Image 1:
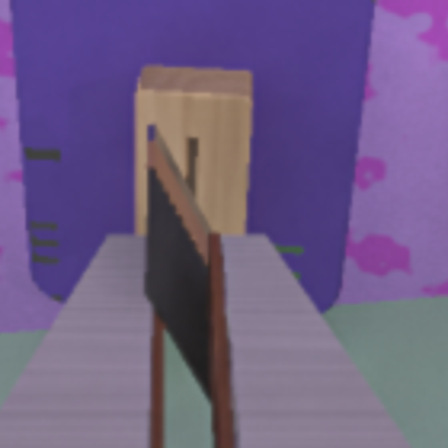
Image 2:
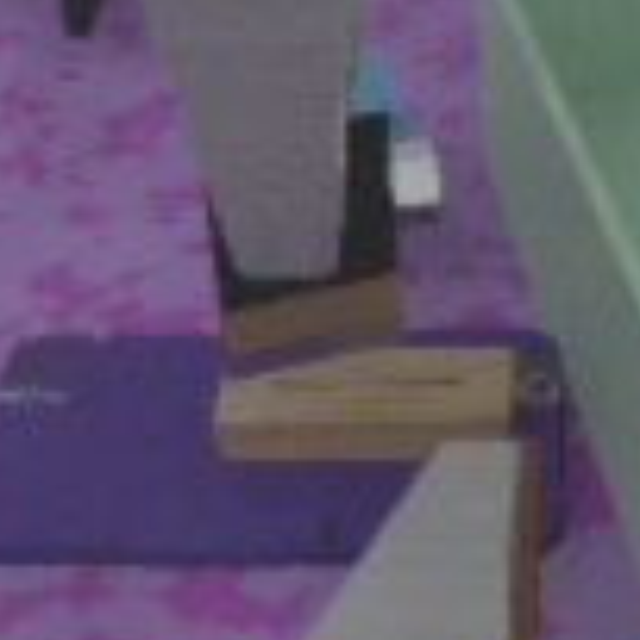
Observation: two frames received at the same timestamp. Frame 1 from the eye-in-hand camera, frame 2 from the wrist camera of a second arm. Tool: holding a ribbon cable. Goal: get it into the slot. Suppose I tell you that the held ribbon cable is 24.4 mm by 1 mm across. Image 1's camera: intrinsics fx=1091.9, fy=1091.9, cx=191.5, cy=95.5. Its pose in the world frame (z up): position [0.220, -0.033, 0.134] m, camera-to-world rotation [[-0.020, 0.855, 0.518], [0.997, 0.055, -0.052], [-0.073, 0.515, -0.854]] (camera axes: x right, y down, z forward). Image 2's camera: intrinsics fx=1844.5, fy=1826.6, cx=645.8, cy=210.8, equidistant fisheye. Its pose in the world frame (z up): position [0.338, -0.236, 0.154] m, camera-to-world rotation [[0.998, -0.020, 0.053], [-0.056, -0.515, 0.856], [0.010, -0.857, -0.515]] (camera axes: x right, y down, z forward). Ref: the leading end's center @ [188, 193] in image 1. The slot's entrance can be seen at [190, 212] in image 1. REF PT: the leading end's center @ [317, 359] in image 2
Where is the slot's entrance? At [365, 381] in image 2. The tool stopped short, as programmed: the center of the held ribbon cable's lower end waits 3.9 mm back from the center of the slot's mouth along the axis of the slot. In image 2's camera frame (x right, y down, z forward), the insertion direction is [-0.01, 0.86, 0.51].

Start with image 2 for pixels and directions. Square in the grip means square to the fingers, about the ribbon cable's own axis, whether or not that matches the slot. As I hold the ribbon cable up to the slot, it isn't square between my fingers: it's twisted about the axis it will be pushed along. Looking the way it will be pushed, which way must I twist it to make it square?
Clockwise
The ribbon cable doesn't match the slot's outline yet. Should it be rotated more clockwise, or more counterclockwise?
It should be rotated more clockwise.
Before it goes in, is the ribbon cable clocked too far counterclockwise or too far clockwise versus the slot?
counterclockwise
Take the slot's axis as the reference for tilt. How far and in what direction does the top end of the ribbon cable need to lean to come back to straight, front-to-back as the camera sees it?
5.3° toward the camera
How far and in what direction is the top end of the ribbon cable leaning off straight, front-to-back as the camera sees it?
5.3° away from the camera
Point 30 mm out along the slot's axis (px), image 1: [171, 367]
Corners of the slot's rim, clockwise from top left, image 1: [187, 138], [197, 139], [194, 280], [183, 279]
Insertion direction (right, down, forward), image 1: [0.07, -0.52, 0.85]
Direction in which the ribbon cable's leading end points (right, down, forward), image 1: [-0.02, -0.51, 0.86]
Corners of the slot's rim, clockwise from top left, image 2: [272, 379], [459, 376], [459, 383], [271, 386]
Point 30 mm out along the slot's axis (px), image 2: [347, 185]
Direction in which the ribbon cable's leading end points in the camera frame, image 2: [0.01, 0.90, 0.43]
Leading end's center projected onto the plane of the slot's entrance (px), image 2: [320, 382]
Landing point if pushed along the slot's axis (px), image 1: [190, 177]
